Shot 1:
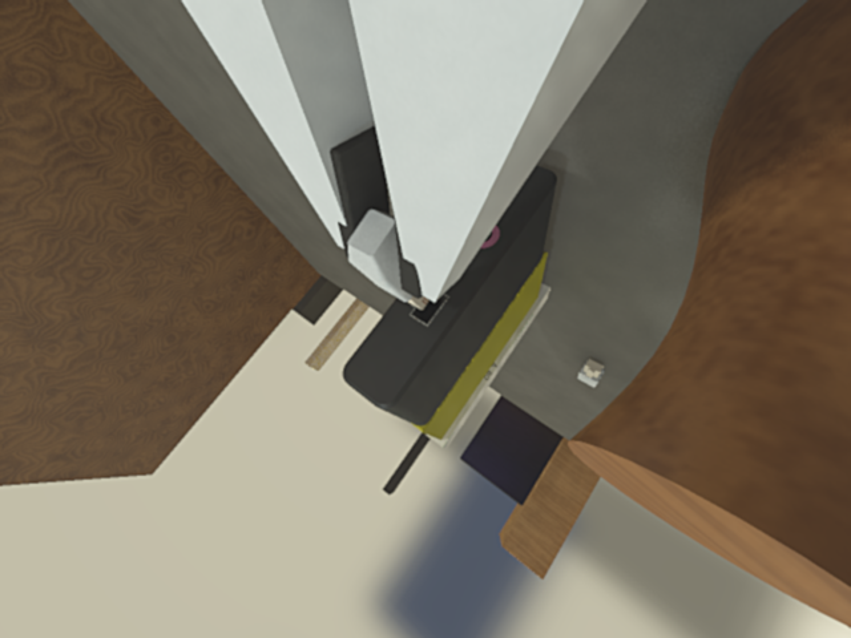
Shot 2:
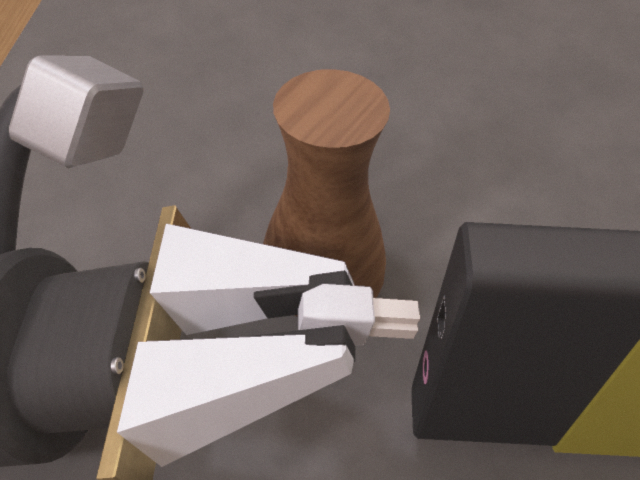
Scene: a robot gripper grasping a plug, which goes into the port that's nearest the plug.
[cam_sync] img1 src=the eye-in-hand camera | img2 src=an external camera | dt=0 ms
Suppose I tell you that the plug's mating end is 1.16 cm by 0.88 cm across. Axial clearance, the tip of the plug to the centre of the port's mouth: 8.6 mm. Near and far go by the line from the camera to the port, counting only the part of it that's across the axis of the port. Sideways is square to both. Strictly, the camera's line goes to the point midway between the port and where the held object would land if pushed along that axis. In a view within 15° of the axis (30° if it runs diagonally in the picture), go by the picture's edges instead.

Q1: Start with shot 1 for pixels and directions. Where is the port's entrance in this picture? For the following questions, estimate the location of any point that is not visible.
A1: (429, 305)

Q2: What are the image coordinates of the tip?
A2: (424, 291)

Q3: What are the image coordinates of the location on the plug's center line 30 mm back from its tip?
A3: (383, 245)

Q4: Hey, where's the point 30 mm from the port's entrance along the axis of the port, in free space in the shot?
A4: (408, 259)

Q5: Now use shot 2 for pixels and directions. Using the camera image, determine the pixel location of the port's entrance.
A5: (441, 317)

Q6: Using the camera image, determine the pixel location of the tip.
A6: (414, 319)

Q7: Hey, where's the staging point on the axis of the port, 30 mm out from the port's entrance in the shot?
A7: (347, 312)

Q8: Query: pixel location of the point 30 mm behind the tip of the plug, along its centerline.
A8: (321, 313)

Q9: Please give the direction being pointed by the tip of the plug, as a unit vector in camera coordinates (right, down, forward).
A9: [0.98, 0.08, 0.16]

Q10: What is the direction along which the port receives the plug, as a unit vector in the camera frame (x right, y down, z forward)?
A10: [1.00, 0.05, 0.00]

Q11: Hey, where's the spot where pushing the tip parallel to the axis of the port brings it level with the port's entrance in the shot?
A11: (441, 321)

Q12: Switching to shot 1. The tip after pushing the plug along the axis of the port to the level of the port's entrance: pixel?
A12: (429, 302)

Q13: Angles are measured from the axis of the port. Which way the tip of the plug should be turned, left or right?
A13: It should be turned to the left.

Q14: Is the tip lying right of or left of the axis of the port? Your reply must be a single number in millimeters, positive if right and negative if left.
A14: +0.6

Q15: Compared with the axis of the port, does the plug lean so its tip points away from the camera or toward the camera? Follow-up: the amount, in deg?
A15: Away, 1 deg

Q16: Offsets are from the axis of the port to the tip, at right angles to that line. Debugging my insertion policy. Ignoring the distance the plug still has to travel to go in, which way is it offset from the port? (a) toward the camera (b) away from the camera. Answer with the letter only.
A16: b

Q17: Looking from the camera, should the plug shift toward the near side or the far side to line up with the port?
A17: Near side

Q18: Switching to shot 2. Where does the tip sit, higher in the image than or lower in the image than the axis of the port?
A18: Lower

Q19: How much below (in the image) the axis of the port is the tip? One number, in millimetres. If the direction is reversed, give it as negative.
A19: +1.2

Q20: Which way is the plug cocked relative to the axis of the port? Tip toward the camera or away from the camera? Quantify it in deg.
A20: Away, 9 deg
